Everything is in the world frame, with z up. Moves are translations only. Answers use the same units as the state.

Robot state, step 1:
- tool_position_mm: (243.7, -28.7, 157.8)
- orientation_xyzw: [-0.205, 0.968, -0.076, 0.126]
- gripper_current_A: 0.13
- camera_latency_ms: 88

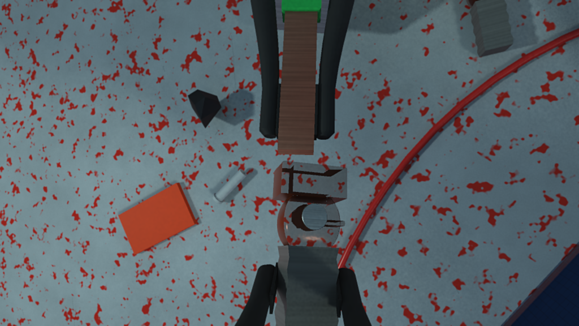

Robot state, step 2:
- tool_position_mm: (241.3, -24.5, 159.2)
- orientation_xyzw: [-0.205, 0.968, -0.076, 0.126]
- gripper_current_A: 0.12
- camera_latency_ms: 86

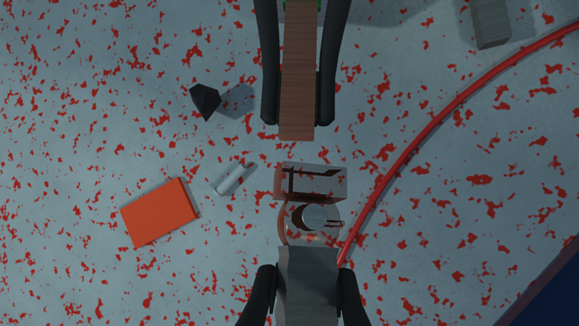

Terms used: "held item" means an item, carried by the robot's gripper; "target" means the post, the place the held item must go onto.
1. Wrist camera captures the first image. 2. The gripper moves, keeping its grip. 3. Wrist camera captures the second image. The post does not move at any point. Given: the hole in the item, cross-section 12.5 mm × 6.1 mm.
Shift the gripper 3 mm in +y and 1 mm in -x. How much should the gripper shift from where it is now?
(-1.0, 3.0, 0.0)

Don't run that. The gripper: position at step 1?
(243.7, -28.7, 157.8)

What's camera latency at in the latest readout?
86 ms
